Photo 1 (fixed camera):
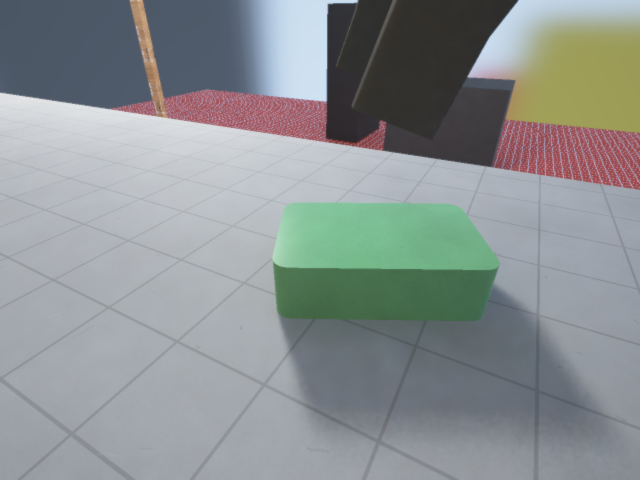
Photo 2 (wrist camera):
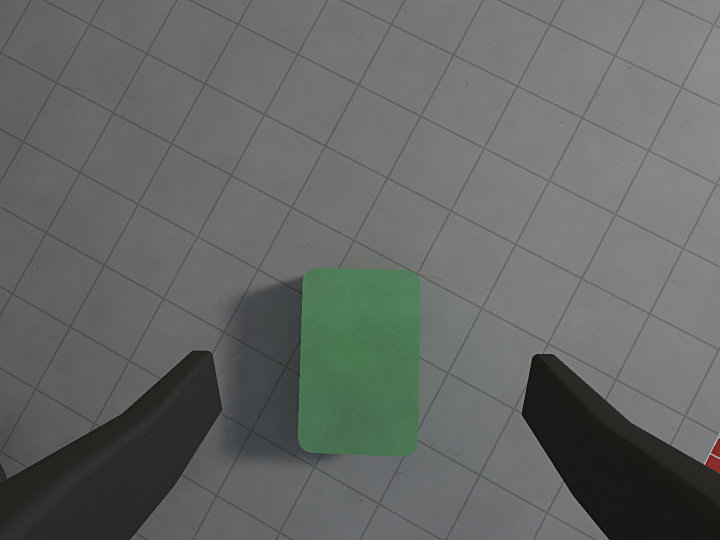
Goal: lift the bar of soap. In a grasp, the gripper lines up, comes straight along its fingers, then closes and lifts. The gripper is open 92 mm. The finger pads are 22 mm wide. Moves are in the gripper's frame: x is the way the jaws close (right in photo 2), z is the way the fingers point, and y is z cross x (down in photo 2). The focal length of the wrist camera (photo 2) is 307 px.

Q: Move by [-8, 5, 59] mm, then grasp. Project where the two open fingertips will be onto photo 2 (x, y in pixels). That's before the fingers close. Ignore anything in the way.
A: [259, 312] and [448, 313]

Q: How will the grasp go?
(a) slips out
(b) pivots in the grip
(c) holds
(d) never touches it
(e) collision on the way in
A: c
